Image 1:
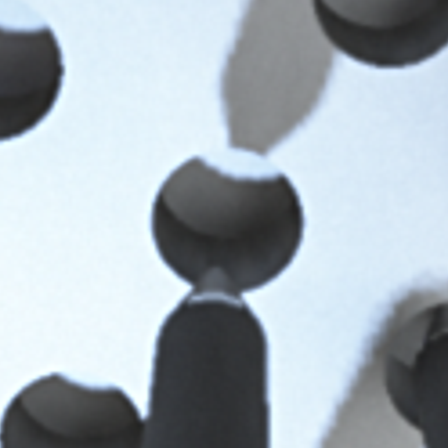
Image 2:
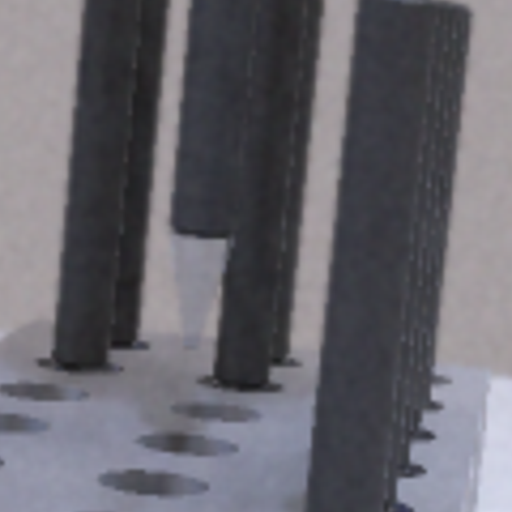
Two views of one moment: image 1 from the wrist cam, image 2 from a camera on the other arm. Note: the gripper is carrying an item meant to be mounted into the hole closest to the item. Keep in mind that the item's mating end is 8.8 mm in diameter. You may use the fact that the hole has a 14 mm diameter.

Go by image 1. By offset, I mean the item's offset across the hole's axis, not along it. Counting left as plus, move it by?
-0.8 mm

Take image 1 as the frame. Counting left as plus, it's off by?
0.8 mm
